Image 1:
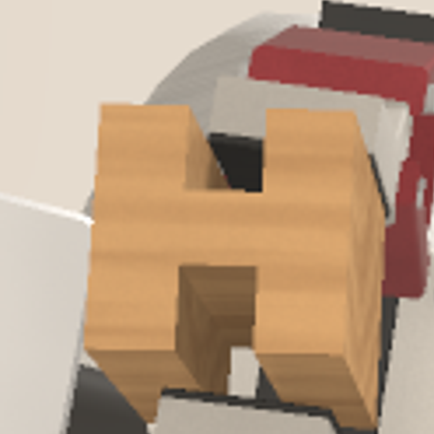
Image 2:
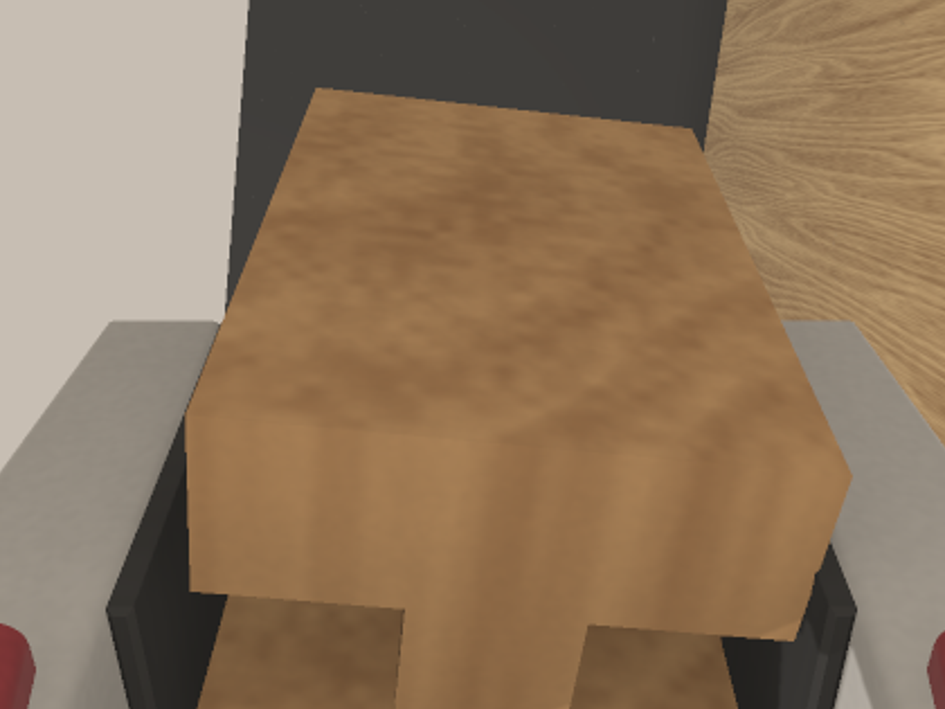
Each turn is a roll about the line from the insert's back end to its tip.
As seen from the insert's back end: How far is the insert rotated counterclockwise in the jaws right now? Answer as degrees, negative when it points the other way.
-6
